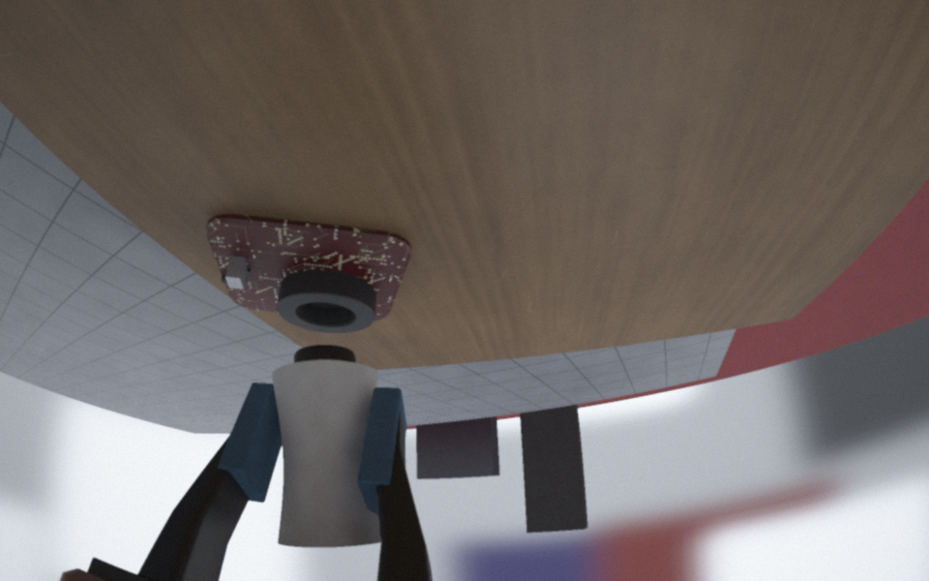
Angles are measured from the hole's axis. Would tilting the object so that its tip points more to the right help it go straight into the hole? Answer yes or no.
yes
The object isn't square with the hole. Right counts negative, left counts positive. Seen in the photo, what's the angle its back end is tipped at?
-5°
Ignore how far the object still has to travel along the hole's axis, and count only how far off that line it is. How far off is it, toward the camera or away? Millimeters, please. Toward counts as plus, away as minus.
+6 mm
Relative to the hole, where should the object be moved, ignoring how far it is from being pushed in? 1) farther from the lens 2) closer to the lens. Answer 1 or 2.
1
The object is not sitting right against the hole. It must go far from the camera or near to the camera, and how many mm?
Far from the camera, by 6 mm.
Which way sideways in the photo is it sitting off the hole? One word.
right
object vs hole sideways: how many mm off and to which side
1 mm, right
